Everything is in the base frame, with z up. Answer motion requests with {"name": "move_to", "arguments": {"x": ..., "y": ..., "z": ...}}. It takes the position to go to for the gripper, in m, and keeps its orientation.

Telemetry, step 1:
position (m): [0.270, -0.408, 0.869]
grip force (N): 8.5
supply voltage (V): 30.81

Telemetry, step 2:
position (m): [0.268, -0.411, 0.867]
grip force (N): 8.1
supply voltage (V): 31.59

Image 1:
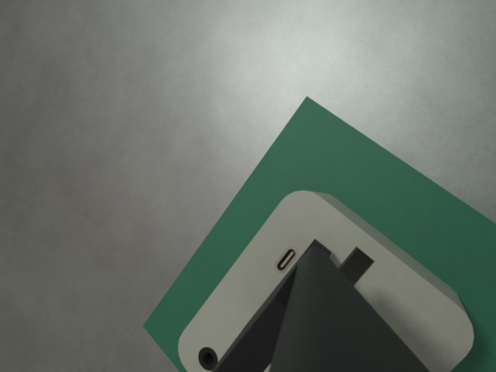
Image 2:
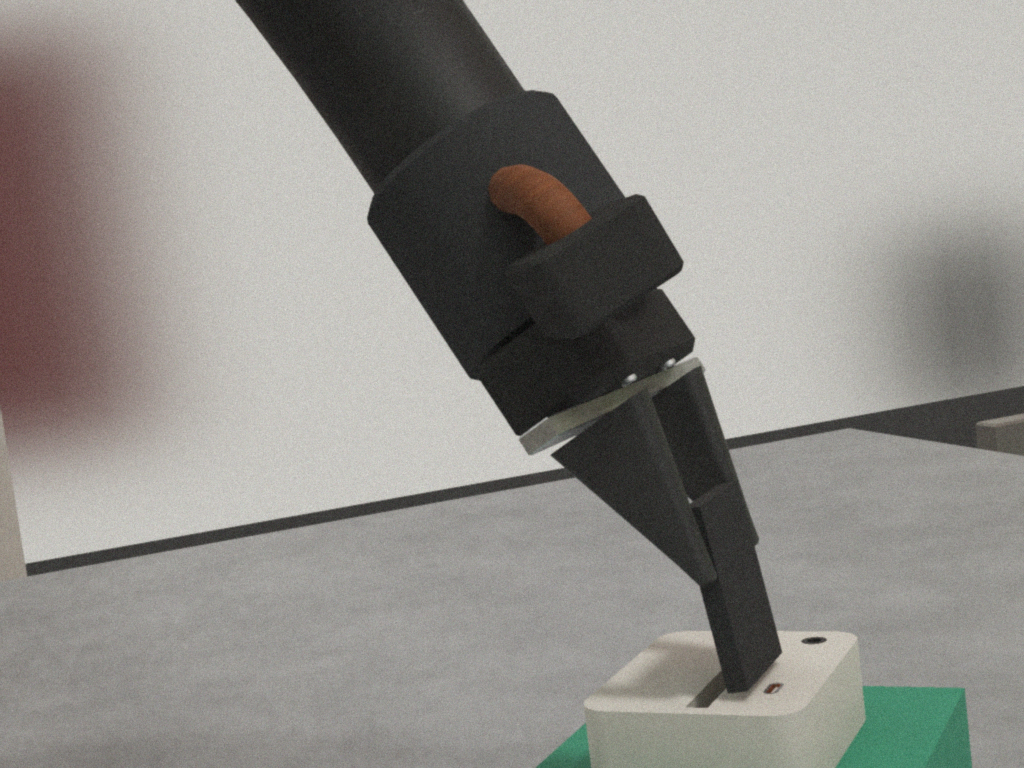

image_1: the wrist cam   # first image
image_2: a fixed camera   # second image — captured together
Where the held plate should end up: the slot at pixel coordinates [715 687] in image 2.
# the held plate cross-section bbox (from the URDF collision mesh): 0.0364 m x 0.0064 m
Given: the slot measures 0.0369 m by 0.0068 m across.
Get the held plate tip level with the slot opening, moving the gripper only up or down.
{"name": "move_to", "arguments": {"x": 0.268, "y": -0.411, "z": 0.864}}

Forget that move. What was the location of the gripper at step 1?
[0.270, -0.408, 0.869]

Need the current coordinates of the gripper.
[0.268, -0.411, 0.867]
